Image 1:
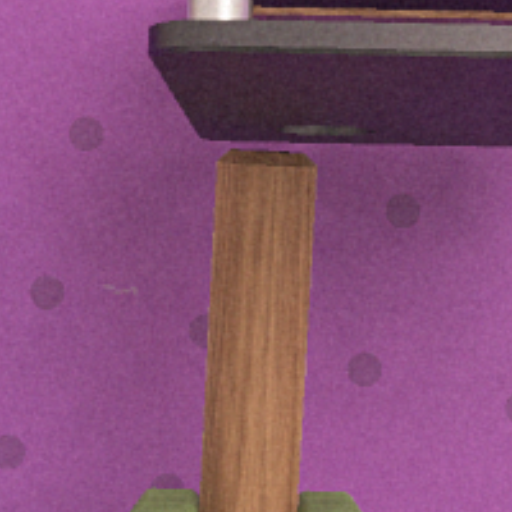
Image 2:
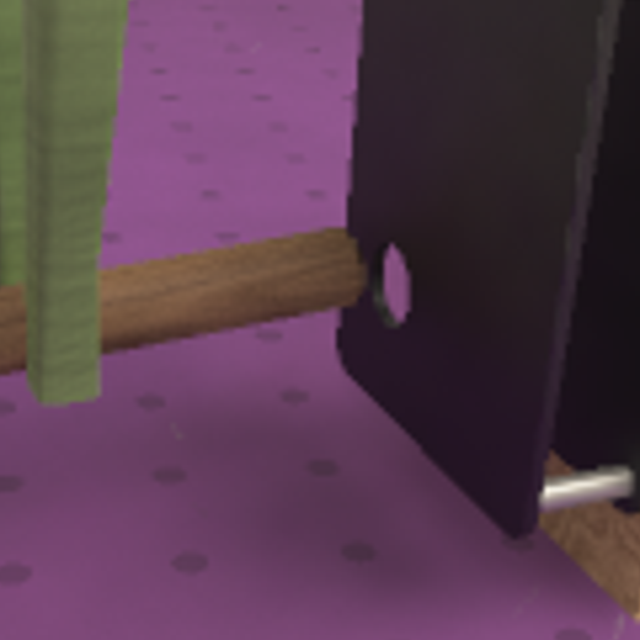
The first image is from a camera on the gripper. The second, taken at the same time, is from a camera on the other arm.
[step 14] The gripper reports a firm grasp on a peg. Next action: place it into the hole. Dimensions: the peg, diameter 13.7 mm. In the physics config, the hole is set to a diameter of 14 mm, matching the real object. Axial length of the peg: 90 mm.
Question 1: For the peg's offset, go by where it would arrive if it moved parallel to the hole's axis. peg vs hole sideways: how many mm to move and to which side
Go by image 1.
7.8 mm, right
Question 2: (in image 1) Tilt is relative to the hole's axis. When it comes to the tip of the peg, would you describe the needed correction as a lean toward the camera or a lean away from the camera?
Away
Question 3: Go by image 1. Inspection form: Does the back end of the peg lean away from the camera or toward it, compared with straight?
The back end leans 5° away from the camera.
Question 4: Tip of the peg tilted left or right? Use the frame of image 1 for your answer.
Right
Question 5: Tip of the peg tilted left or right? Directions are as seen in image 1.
Right
